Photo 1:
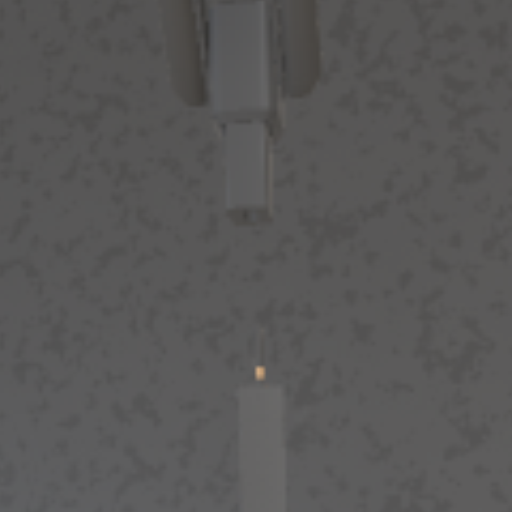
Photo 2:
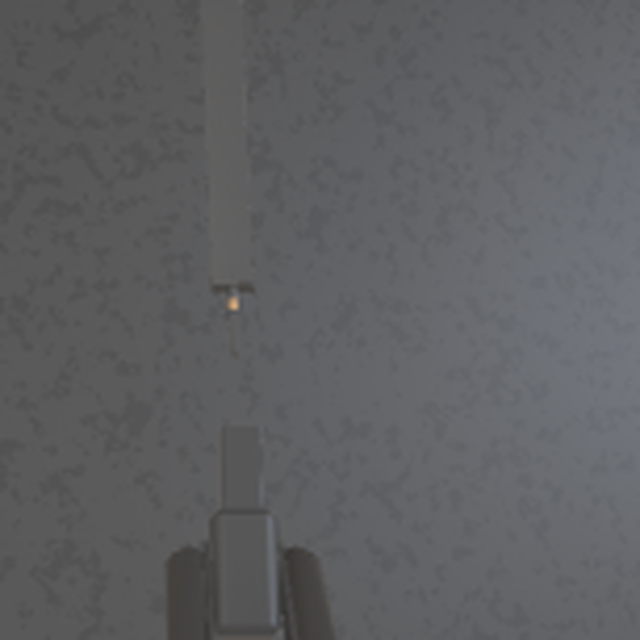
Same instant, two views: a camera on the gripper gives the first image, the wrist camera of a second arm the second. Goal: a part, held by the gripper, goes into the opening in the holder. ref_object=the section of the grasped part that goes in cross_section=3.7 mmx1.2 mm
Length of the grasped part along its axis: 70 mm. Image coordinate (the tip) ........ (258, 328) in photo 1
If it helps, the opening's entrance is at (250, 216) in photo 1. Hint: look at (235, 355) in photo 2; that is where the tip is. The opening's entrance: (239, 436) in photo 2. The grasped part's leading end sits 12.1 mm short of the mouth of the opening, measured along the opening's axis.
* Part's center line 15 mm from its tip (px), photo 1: (262, 446)
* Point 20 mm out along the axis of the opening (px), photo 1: (255, 386)
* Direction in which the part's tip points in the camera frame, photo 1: [-0.02, -0.97, 0.23]
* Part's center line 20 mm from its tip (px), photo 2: (229, 202)
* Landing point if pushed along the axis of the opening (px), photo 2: (237, 447)
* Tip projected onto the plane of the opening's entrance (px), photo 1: (256, 229)
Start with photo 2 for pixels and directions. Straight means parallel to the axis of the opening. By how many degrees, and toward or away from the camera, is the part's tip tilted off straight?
11.8 degrees, away from the camera.
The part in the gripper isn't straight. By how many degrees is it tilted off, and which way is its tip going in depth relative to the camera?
11.8°, tip away from the camera
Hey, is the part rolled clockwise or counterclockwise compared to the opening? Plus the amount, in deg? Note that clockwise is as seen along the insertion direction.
Can't tell exactly from this view: somewhere between 57.0° clockwise and 9.0° counterclockwise. A closer look or another angle would help.
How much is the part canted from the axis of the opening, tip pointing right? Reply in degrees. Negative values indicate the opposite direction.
0.9
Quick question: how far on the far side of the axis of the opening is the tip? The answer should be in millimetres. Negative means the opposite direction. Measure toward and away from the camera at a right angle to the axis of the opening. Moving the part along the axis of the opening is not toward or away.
5
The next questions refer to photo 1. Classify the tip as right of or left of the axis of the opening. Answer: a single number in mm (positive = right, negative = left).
1
